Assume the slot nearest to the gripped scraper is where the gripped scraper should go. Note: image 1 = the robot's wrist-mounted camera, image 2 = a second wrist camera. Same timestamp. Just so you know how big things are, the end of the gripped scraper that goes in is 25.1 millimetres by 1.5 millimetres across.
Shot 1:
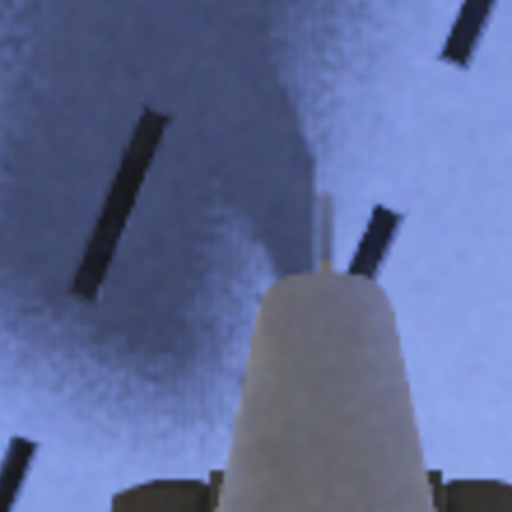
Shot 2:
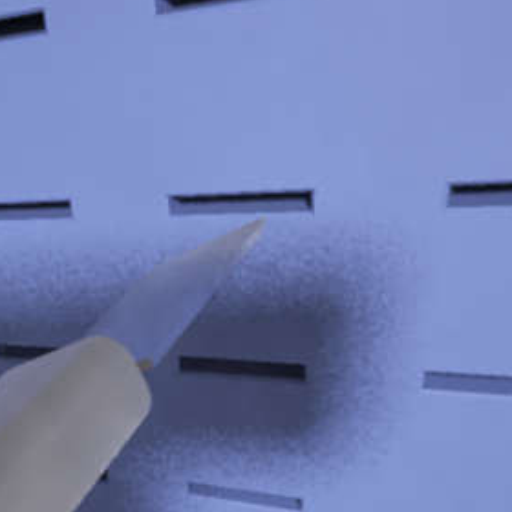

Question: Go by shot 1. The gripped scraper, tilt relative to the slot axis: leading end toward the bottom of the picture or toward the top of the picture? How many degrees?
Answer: 0°
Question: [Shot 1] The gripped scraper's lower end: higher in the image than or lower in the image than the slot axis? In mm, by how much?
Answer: 4.2 mm higher
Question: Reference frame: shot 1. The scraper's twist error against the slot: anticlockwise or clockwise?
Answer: The twist error is anticlockwise.
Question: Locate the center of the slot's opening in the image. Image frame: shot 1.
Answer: [349, 300]
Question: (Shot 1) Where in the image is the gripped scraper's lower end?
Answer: [325, 279]
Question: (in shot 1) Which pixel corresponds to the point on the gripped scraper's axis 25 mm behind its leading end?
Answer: [325, 318]
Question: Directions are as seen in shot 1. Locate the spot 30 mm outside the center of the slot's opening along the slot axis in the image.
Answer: [355, 352]
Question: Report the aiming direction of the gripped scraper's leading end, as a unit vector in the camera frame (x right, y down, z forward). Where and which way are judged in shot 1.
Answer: [0.00, -0.16, 0.99]
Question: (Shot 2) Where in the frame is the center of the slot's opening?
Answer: [235, 205]
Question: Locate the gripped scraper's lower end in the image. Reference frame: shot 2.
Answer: [212, 241]
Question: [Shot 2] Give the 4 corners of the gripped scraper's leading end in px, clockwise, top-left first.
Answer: [164, 261], [263, 216], [265, 220], [165, 264]
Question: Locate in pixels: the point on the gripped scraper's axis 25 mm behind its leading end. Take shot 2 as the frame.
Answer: [162, 295]
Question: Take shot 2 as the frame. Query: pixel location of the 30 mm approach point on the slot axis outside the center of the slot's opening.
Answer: [178, 264]
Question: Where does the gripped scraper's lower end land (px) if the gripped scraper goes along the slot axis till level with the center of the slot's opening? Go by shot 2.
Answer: [222, 230]
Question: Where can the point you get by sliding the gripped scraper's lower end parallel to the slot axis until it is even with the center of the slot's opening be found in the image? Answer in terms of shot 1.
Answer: [325, 270]
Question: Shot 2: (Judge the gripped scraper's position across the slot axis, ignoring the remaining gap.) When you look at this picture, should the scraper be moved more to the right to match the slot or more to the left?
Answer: right
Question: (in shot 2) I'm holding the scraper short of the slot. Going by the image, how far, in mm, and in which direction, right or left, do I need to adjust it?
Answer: 1.6 mm, right
